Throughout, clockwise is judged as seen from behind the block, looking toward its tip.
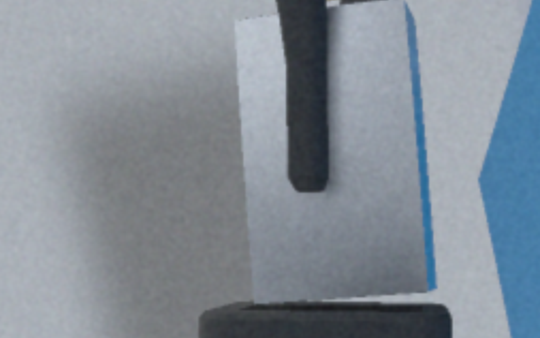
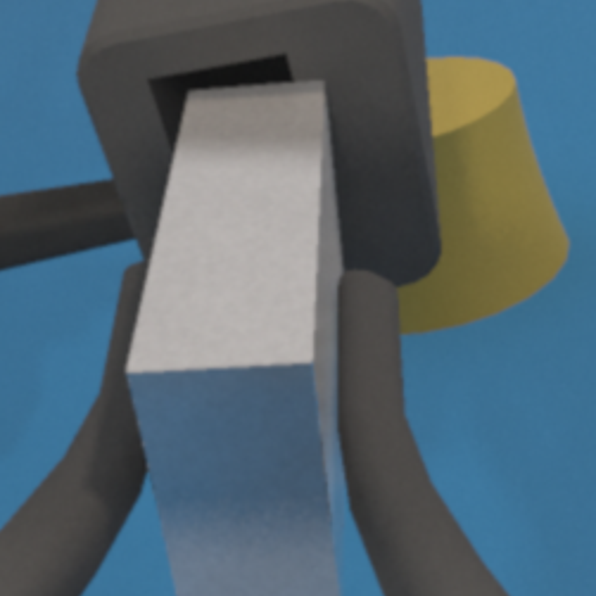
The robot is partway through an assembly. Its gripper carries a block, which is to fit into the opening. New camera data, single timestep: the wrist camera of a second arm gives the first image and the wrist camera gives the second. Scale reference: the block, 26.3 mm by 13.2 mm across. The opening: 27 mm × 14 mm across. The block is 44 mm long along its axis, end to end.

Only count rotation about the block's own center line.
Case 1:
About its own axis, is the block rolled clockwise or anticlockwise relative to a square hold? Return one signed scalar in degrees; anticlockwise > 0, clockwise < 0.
10

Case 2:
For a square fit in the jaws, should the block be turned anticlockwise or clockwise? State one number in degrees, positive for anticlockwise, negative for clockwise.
-10

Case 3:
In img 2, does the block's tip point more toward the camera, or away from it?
away
